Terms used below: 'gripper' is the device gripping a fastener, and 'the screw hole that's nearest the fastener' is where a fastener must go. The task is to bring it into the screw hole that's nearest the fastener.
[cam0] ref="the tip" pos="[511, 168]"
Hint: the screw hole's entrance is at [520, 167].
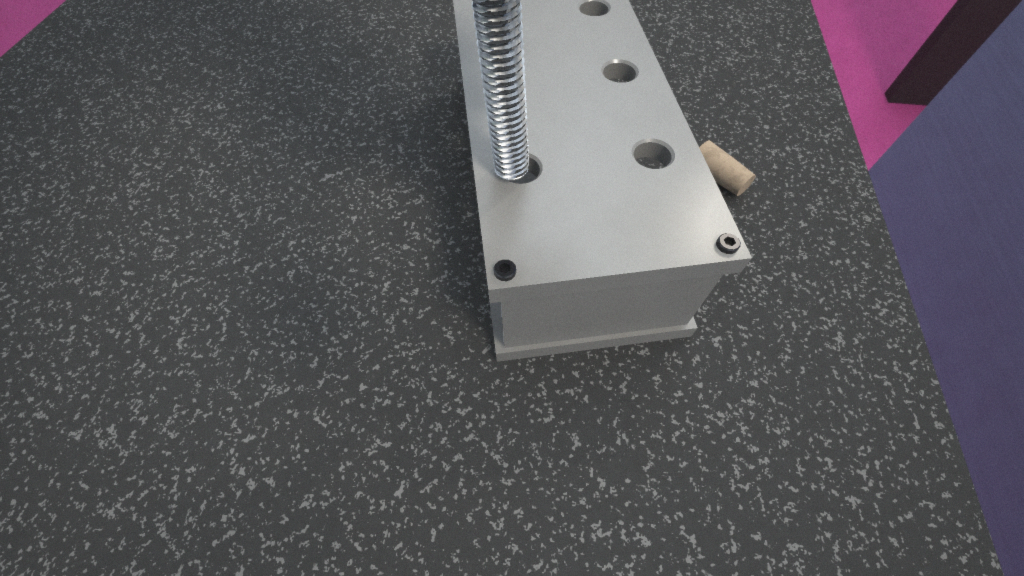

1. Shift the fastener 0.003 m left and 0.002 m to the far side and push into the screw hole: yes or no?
No. That move goes the wrong way. Tilt the fastener's back end 3° right, pivoting on its tip. Shift the fastener 0.003 m right and 0.002 m to the far side. Then push it straight in.

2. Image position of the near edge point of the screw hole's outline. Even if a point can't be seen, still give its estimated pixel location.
[521, 181]

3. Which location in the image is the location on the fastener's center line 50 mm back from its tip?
[497, 16]

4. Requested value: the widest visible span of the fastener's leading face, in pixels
34 px

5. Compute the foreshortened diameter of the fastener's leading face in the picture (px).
25 px

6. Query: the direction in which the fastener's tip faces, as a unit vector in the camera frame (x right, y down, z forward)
[0.07, 0.50, 0.86]

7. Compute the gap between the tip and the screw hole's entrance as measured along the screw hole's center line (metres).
0.001 m

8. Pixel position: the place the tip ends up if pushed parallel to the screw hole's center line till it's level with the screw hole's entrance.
[511, 171]
